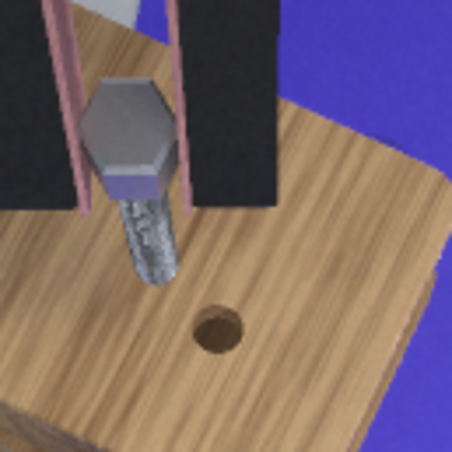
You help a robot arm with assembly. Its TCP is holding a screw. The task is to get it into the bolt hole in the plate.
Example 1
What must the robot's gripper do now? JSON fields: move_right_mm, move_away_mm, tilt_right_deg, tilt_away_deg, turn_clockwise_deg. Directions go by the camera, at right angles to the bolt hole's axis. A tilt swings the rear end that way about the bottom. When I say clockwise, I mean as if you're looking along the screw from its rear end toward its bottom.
{"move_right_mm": 6.6, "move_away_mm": 1.5, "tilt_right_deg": 2, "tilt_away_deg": 11, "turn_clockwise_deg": 0}

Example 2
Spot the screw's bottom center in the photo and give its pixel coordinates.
[156, 264]

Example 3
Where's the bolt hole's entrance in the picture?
[217, 329]

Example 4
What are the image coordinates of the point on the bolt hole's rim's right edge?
[243, 328]

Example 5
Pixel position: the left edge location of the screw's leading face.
[134, 265]

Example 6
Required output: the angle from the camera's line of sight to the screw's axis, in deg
24°

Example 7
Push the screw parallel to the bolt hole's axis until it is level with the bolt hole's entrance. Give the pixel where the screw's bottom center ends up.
[165, 342]

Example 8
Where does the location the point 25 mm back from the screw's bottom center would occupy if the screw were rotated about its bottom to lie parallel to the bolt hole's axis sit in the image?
[134, 79]

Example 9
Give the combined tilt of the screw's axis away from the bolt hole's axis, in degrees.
11°
